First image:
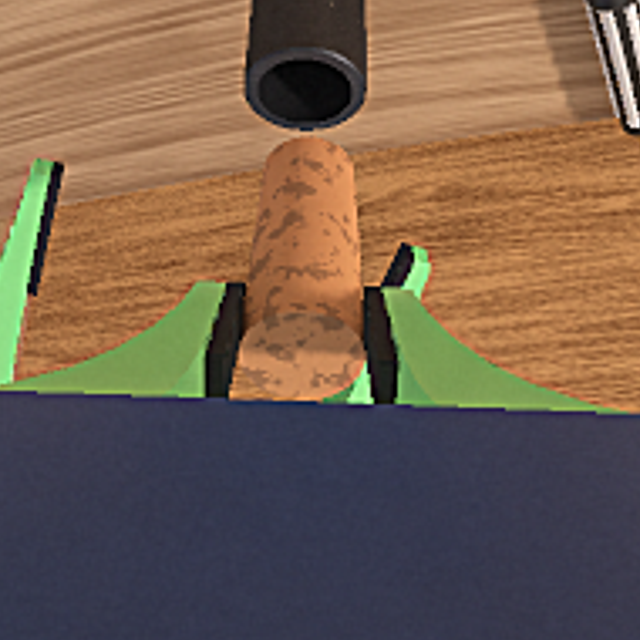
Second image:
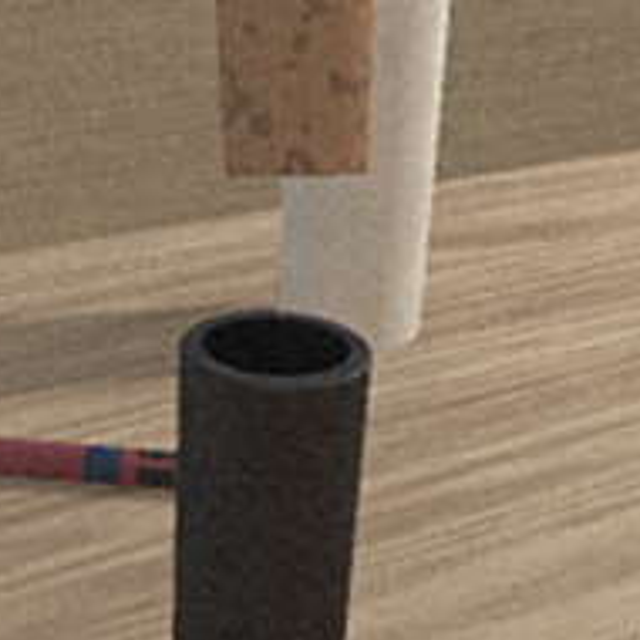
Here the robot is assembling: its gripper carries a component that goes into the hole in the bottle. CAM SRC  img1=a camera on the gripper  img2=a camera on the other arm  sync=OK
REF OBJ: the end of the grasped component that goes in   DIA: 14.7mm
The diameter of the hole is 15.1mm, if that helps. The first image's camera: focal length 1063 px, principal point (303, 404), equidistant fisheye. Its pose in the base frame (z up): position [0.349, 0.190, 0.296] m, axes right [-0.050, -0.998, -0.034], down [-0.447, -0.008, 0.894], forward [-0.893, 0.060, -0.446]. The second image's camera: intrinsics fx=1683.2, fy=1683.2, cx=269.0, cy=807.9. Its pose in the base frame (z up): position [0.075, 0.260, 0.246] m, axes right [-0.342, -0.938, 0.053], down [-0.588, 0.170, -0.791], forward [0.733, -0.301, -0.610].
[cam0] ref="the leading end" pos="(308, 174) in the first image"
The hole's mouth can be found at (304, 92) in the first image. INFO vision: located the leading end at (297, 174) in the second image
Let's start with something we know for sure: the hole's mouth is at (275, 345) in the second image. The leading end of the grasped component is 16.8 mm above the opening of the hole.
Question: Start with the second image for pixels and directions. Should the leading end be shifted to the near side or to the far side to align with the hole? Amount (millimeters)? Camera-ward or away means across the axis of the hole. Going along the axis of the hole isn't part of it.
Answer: 0 mm

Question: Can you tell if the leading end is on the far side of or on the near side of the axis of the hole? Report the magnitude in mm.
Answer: 0 mm

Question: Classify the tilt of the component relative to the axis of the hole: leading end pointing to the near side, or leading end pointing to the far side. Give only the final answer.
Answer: near side

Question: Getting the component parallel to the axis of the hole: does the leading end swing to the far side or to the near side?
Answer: far side

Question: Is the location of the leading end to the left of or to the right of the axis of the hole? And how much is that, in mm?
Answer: right, 1 mm

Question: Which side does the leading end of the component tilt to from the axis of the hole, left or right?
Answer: right
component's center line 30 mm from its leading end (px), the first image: (303, 310)
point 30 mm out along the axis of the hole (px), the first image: (297, 245)
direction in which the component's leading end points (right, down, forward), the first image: [0.02, -0.74, 0.67]
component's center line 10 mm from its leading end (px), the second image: (295, 58)
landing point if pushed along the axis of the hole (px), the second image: (286, 345)
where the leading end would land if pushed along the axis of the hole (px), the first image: (311, 92)
